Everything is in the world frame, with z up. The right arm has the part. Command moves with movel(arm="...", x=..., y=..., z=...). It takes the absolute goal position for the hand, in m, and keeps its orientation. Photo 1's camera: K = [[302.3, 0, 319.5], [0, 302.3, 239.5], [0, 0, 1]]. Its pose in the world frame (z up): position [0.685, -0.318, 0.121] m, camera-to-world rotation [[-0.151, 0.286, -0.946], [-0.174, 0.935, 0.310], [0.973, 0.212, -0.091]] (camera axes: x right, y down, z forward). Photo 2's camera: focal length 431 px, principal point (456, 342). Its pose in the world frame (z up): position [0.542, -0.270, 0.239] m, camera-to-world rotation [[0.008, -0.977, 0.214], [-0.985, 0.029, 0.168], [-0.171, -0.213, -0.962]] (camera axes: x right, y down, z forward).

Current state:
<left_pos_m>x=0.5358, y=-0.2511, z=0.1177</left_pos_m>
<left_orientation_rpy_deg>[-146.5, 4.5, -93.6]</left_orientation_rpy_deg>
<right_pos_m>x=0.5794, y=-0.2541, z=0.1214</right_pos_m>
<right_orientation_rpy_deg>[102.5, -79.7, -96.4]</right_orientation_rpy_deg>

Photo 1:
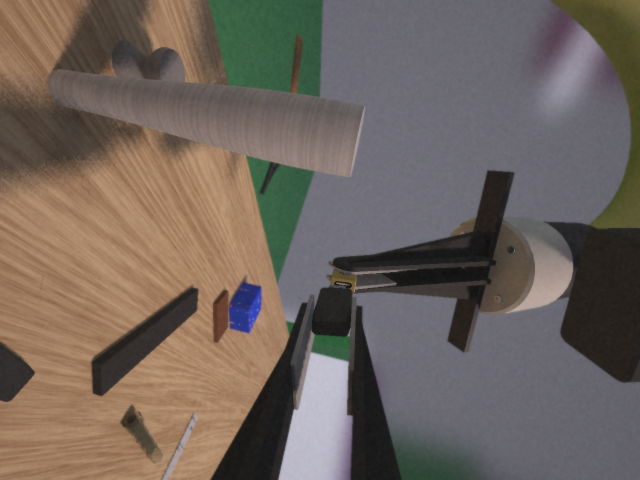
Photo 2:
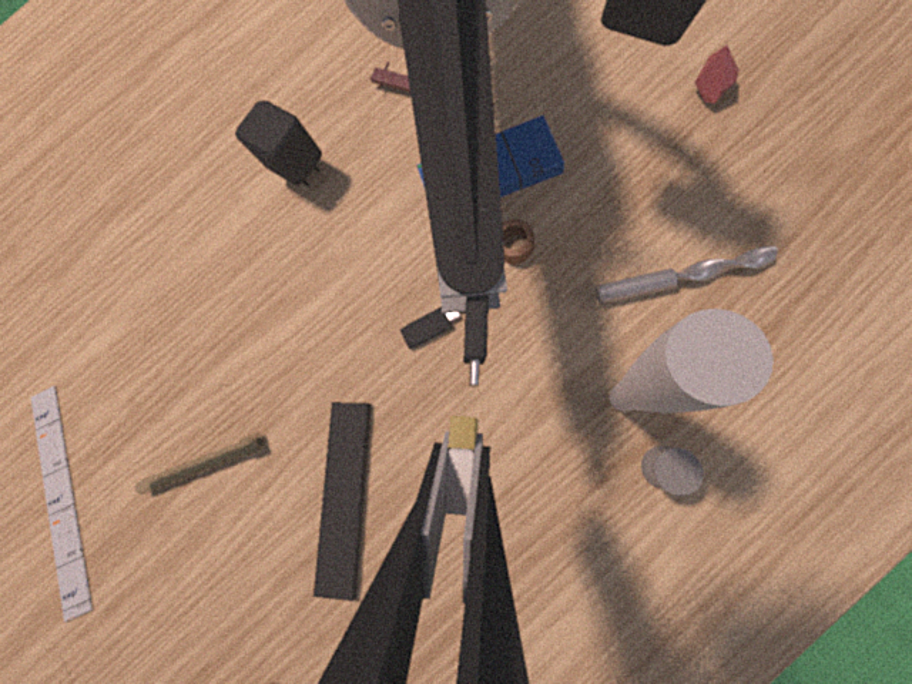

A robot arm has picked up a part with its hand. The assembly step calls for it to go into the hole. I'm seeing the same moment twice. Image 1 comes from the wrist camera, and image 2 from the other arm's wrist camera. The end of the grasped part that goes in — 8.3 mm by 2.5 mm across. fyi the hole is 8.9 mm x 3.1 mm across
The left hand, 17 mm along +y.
movel(arm="left", x=0.5358, y=-0.2341, z=0.1177)
